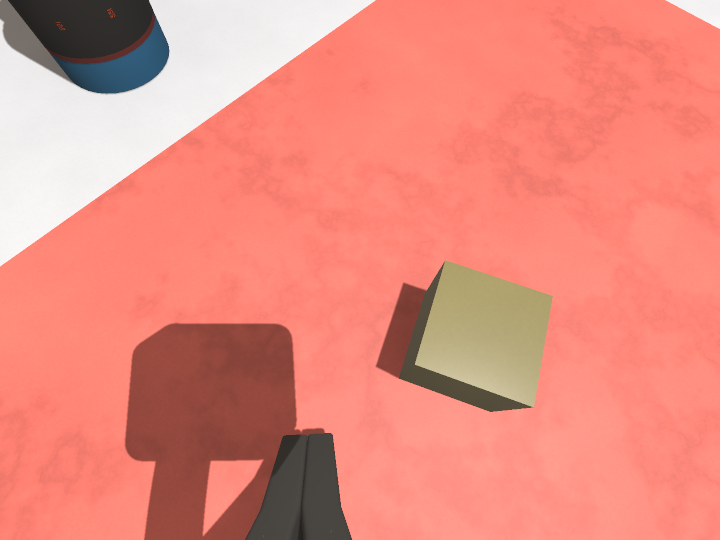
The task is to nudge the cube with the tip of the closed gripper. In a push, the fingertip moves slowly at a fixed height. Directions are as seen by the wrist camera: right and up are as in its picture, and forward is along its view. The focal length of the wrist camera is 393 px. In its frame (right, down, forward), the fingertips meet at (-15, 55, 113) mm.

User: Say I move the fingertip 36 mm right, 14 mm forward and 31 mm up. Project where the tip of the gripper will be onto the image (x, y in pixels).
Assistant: (426, 343)

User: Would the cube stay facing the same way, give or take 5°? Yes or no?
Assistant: No
